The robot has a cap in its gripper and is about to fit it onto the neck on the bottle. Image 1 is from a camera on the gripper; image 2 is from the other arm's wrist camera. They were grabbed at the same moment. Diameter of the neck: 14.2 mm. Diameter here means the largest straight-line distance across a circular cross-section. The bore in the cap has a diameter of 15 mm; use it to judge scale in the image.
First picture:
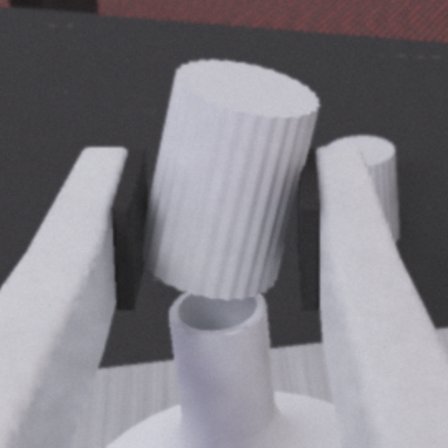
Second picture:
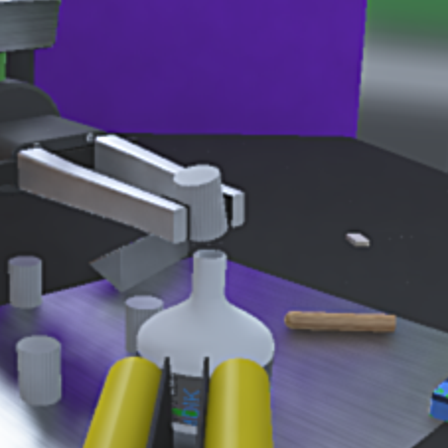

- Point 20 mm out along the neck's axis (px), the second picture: x=212, y=209
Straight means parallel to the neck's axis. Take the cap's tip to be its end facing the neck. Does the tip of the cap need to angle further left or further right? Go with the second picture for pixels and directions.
Further left
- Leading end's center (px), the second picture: x=205, y=229
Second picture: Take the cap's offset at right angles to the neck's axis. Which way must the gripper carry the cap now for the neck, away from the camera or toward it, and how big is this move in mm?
Toward the camera, 3.1 mm.
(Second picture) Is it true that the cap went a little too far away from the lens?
Yes
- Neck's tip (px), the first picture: x=217, y=307
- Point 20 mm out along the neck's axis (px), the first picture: x=203, y=183
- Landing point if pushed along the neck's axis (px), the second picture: x=204, y=251
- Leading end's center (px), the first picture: x=208, y=261
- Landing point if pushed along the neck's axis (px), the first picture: x=215, y=323
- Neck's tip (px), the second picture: x=210, y=254
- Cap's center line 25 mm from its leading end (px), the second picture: x=196, y=178
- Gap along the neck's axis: 10.0 mm
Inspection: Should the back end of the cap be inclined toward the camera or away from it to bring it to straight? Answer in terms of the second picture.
The back end should be inclined 14° away from the camera.
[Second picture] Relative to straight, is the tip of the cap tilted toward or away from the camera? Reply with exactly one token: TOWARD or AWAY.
AWAY
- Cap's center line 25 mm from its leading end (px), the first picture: x=245, y=96
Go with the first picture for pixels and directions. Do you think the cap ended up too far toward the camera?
Yes
